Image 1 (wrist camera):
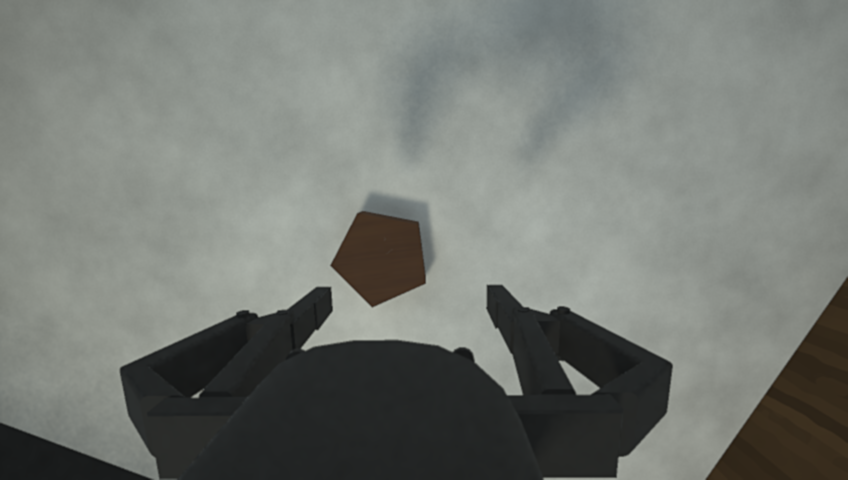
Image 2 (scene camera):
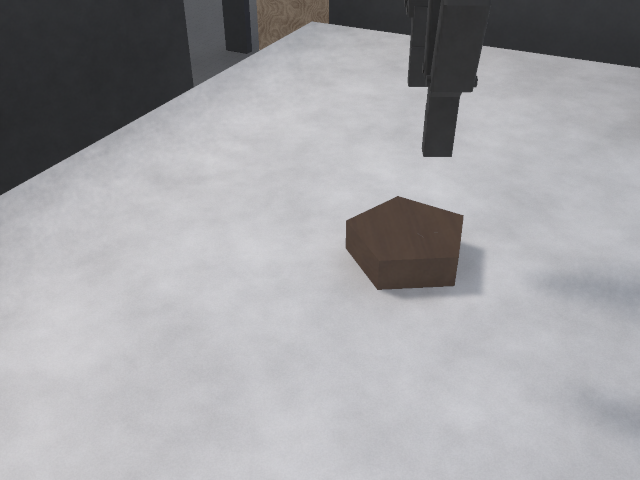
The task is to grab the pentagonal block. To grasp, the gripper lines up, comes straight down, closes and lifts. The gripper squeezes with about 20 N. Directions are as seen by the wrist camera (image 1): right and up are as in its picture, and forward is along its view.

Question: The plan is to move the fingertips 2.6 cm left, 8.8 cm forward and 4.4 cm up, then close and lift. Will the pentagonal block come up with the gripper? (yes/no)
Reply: yes

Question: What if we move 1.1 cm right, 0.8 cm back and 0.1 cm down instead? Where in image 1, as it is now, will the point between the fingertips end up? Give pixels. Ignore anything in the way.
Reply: (430, 302)

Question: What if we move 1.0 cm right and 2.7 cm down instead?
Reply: (428, 352)
